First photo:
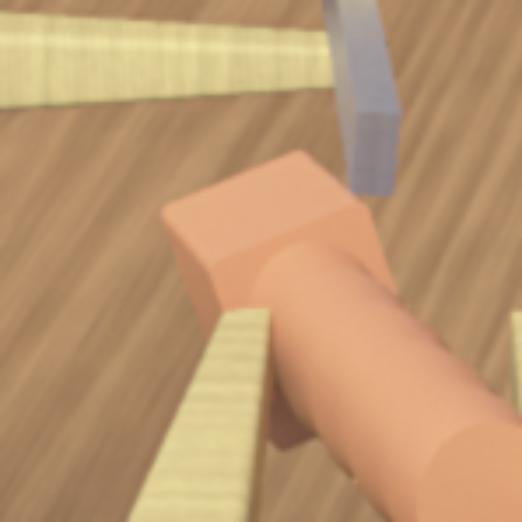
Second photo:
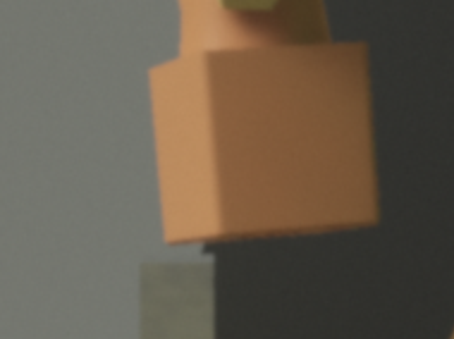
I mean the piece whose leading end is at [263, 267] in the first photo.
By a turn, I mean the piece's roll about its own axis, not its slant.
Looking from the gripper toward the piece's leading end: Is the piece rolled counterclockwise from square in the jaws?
yes
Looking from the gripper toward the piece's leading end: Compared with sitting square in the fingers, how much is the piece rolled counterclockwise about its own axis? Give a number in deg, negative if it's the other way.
+19
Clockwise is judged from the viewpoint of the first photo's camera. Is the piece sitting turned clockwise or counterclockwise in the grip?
counterclockwise
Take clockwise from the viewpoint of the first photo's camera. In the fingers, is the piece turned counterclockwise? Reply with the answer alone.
yes
